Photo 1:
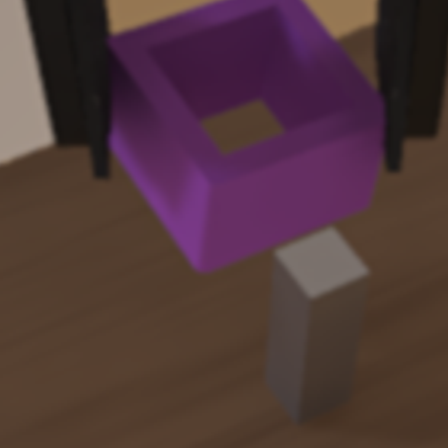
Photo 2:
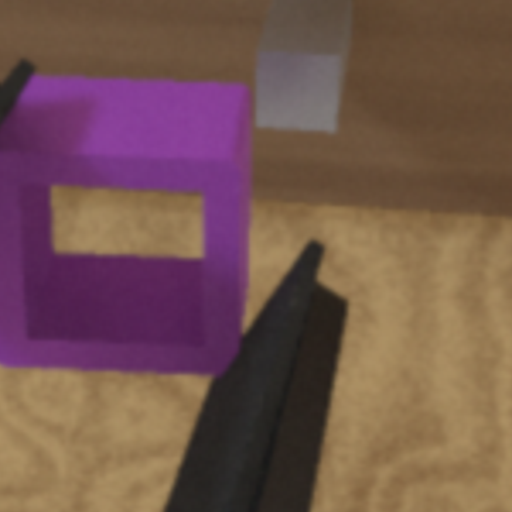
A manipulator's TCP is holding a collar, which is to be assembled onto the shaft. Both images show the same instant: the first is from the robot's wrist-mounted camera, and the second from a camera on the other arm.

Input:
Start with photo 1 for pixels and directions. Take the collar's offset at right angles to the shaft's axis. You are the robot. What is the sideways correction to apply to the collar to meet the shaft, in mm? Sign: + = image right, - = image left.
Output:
+11.0 mm
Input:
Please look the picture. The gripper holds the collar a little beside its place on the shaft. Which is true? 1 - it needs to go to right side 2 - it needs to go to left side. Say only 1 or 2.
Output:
1
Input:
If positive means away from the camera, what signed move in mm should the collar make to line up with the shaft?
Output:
+8.2 mm
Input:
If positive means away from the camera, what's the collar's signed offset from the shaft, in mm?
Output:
-8.2 mm
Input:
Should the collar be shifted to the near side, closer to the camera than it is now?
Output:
No
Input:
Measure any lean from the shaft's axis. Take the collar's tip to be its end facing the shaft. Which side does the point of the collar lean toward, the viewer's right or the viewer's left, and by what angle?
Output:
The viewer's left, 5°
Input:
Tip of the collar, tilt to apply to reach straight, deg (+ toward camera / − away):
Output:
2°
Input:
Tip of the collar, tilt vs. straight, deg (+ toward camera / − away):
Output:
-2°
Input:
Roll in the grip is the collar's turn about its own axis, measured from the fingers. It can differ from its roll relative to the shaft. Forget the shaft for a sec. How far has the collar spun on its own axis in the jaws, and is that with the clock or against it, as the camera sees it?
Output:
30 degrees against the clock
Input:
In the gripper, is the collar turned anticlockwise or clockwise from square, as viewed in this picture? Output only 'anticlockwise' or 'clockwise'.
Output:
anticlockwise
